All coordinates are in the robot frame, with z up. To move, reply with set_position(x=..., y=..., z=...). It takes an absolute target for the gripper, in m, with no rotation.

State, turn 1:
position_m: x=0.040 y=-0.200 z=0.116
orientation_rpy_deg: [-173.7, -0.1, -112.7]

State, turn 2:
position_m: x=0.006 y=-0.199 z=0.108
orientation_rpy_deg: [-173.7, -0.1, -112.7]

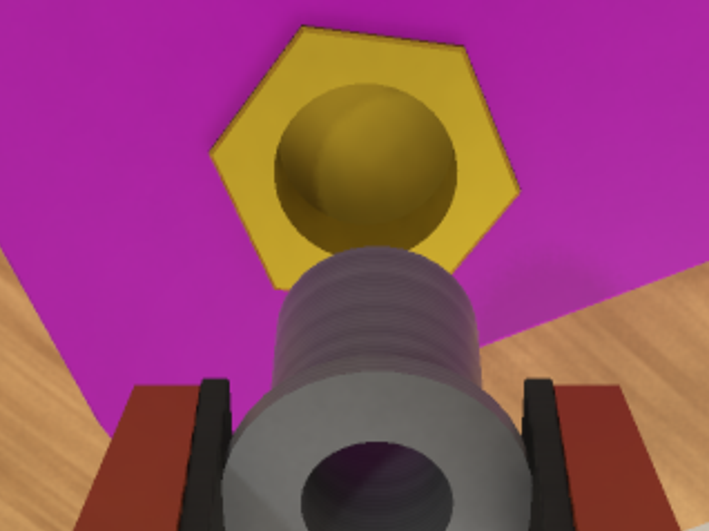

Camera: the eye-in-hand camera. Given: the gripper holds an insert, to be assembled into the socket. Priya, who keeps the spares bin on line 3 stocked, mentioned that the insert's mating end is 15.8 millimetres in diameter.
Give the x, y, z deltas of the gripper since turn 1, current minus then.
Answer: x=-0.034 y=0.001 z=-0.008

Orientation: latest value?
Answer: [-173.7, -0.1, -112.7]

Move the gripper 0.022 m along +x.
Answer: set_position(x=0.028, y=-0.199, z=0.108)
